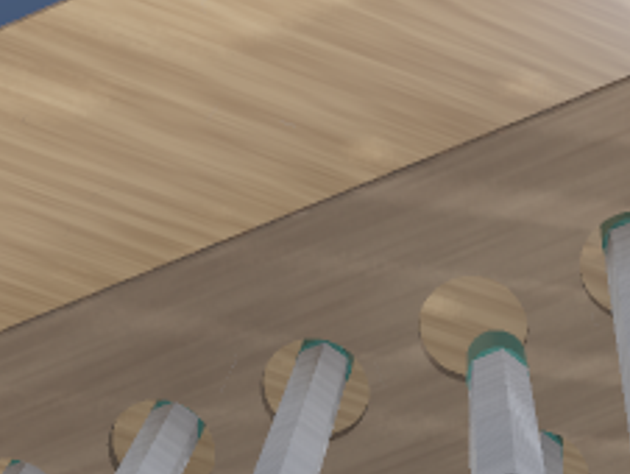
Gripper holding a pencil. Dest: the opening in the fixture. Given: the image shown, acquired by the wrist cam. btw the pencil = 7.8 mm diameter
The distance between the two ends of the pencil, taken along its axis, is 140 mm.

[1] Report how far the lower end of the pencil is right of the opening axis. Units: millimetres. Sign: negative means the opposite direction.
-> +3

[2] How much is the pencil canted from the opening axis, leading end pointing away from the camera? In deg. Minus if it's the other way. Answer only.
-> +6

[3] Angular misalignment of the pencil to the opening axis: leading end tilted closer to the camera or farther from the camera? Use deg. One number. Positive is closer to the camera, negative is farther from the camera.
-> -6

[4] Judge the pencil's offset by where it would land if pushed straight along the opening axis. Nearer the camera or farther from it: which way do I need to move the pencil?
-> Nearer the camera.

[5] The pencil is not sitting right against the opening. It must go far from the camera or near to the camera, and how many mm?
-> Near to the camera, by 1 mm.

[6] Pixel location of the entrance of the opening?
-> (472,329)

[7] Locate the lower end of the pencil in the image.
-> (496,358)

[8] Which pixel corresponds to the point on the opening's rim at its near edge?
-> (476,275)

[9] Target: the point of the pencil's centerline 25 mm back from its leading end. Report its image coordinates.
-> (500,399)

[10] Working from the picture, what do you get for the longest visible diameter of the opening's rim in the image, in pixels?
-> 110

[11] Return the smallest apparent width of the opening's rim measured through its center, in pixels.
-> 106

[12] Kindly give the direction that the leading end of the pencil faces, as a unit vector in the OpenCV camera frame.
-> [-0.04, -0.33, 0.94]

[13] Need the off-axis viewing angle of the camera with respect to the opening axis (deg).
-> 16

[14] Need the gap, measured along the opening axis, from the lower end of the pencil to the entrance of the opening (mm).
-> 7

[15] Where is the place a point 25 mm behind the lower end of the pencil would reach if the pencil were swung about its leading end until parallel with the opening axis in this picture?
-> (492,420)

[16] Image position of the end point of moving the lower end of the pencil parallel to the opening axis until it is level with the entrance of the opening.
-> (497,341)
